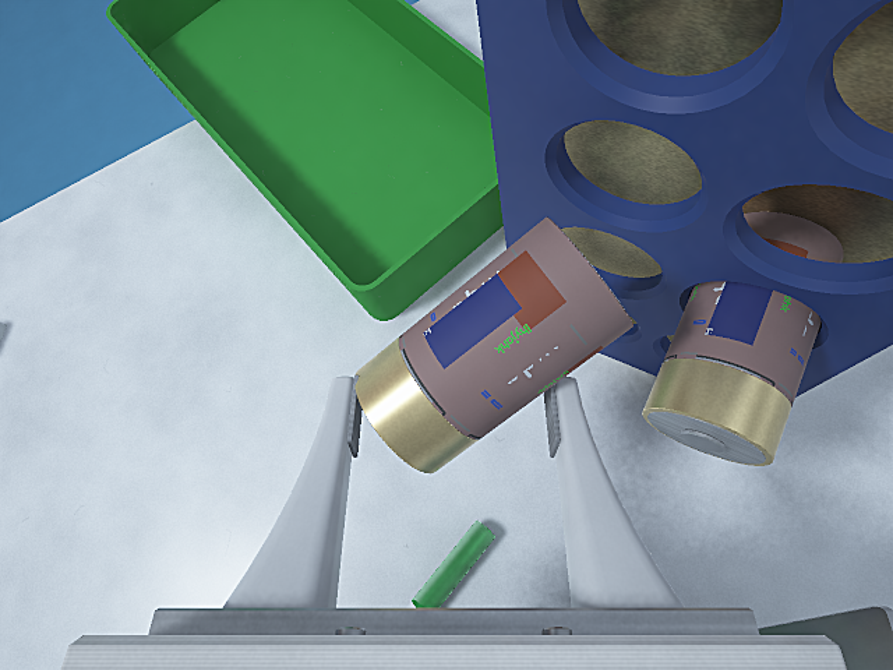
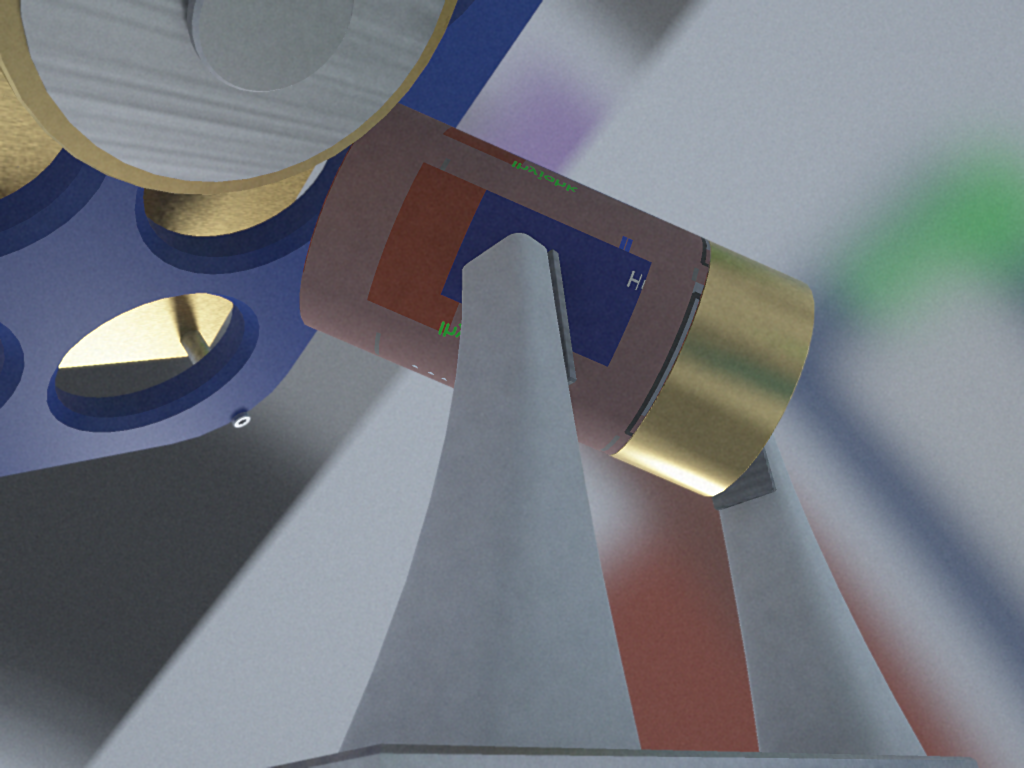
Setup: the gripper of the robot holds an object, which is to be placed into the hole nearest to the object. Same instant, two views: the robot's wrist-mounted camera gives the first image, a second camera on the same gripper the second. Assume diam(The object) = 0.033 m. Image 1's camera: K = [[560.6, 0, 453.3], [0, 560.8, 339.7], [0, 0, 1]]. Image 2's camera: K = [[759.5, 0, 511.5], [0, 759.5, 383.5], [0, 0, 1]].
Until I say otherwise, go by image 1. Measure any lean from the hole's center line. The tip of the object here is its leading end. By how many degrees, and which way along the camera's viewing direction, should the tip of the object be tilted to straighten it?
22° away from the camera
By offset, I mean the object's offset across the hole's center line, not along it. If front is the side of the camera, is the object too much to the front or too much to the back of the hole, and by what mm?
Too much to the back, 10 mm.
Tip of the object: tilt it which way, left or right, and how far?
28° to the left
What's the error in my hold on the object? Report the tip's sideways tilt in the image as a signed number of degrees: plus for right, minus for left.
28°
